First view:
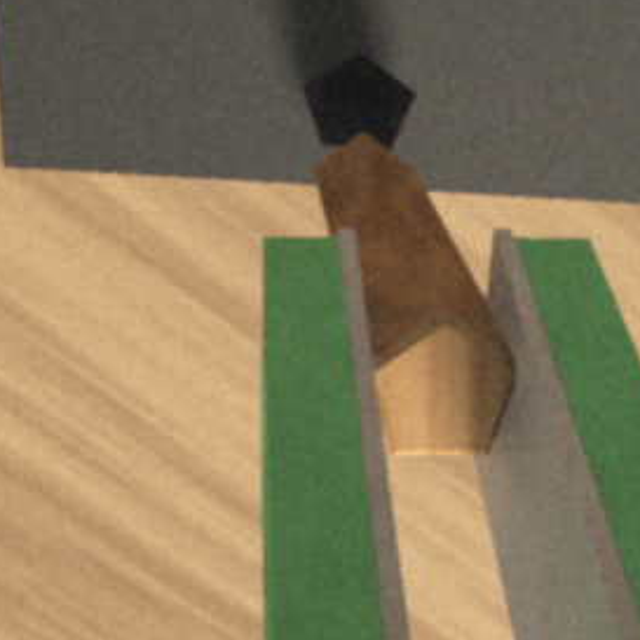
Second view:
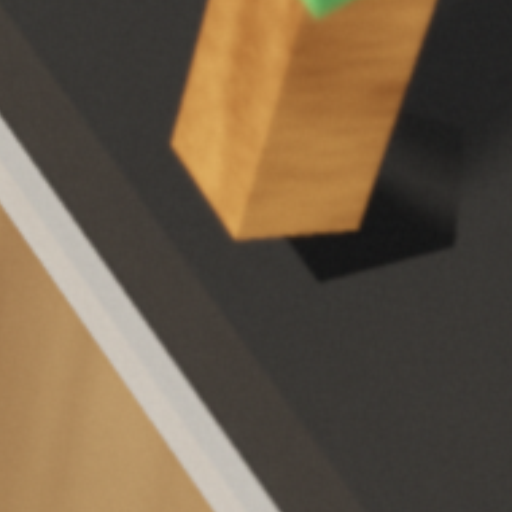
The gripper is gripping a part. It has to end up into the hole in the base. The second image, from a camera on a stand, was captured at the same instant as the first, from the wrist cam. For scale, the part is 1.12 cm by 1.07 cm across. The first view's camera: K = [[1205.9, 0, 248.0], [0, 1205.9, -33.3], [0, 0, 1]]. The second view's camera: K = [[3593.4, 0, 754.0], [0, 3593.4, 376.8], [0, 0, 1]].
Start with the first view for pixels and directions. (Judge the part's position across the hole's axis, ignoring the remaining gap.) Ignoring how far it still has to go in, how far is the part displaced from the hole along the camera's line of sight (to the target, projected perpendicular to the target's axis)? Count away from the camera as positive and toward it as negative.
+5.2 mm

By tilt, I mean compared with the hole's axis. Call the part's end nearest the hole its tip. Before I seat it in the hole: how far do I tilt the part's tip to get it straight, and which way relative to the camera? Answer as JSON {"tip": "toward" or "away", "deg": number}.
{"tip": "toward", "deg": 17.3}

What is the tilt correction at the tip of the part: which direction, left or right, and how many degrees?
Right, 6.7°
